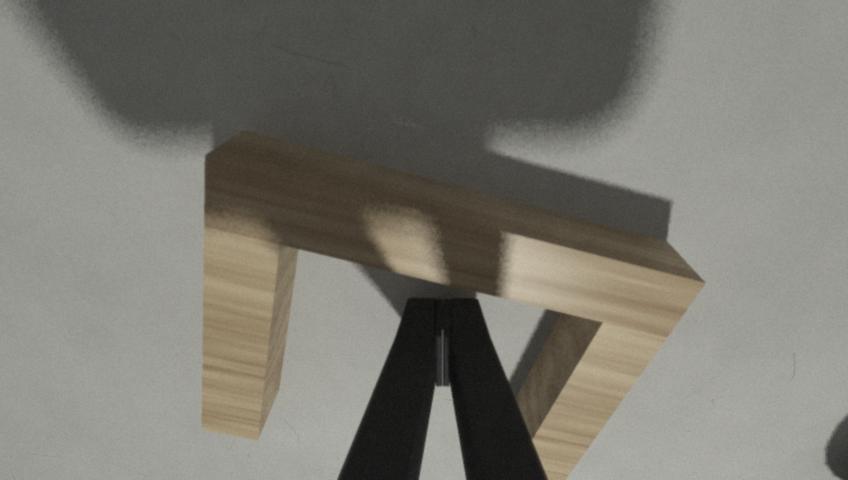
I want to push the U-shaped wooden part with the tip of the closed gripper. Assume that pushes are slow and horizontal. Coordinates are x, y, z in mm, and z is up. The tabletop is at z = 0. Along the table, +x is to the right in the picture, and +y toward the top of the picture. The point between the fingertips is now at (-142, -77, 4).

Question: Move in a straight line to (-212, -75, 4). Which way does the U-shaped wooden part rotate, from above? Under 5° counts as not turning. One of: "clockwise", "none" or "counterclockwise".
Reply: none
